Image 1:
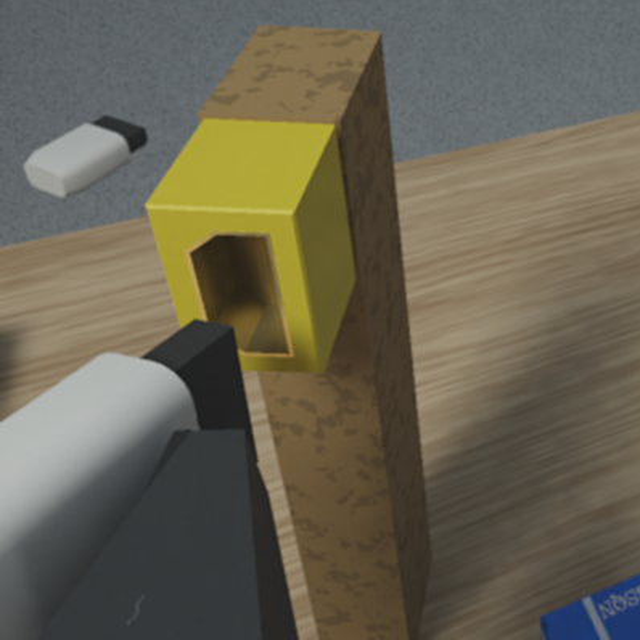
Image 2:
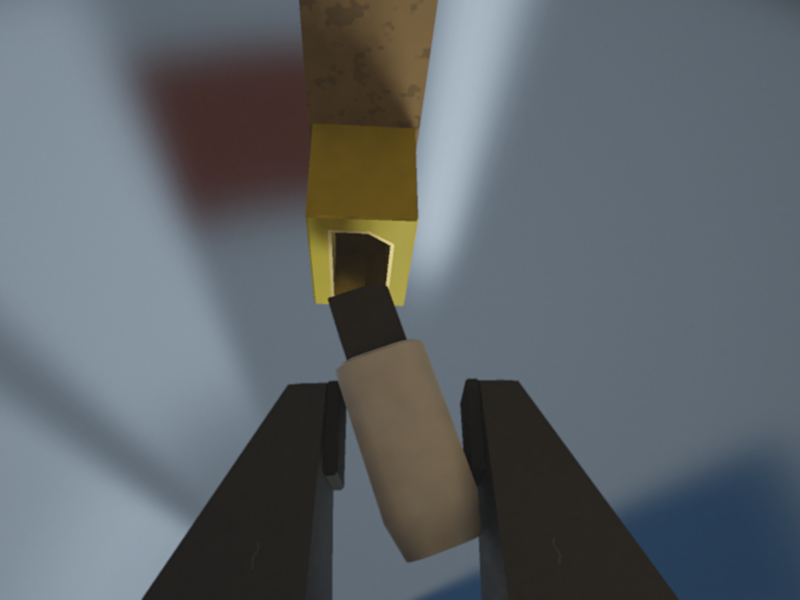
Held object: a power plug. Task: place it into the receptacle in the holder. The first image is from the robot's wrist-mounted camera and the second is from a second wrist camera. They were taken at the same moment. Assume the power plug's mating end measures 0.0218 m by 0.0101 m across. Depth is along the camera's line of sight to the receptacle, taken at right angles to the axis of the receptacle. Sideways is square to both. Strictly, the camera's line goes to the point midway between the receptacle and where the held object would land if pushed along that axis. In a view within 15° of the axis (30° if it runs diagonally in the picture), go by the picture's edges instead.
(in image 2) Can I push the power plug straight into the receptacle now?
No. Tilt the power plug's rear end 19° to the left and 11° toward the viewer, pivoting on its tip. Twist it 5° clockwise, as seen from its rear end. Shift the power plug 6 mm away from the viewer. Then guide it straight in.
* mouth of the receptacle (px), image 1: (239,296)
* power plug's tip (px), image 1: (216,388)
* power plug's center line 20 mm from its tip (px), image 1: (95,488)
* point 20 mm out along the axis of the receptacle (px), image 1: (185,407)
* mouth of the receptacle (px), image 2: (360,267)
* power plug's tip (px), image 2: (360,307)
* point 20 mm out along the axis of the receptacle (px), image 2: (358,362)
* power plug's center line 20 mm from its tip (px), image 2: (397,416)
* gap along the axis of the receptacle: 12 mm
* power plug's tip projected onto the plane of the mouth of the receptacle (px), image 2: (361,251)
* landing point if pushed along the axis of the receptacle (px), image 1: (245,324)

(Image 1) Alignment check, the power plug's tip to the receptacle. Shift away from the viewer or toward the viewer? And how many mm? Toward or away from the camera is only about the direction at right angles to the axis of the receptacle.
5 mm toward

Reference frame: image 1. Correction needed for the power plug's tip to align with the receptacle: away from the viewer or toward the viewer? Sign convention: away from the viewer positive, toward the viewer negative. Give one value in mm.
-5

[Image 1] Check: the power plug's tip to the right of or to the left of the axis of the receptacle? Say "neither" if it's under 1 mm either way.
right

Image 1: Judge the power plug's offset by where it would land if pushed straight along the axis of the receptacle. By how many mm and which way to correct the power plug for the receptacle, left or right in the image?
2 mm left

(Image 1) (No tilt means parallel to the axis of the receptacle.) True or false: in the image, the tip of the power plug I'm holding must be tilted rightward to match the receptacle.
False
